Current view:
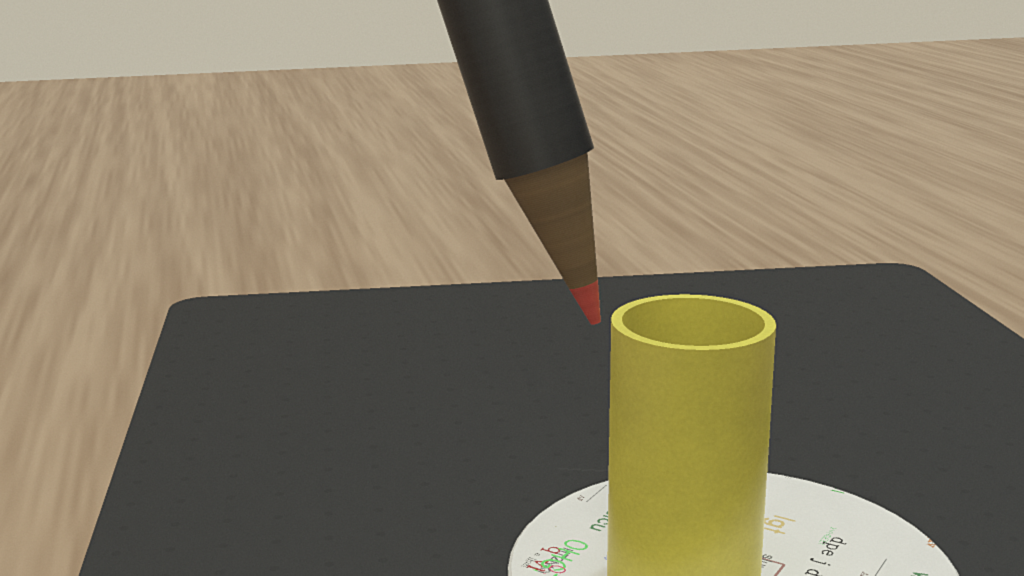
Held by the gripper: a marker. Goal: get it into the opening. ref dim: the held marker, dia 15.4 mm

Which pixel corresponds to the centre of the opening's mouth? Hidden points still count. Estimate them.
[692, 320]

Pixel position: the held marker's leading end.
[595, 322]

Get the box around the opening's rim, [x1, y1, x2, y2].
[622, 298, 764, 345]

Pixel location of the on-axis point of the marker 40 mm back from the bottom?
[514, 69]

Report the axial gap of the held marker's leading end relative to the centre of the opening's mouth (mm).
3.1 mm

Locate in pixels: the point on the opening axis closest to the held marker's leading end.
[693, 302]

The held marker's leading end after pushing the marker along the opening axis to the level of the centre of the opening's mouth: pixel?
[595, 342]

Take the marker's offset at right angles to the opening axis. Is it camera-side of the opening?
Yes.

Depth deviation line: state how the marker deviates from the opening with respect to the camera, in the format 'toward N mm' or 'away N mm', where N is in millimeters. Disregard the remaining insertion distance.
toward 11.0 mm

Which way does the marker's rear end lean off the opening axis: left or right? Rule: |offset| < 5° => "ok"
Left

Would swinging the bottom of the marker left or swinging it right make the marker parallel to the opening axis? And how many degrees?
Left, 18°

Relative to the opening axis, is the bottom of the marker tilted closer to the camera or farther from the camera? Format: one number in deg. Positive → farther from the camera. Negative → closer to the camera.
-5

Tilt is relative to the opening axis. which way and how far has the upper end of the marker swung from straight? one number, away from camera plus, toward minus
+5°
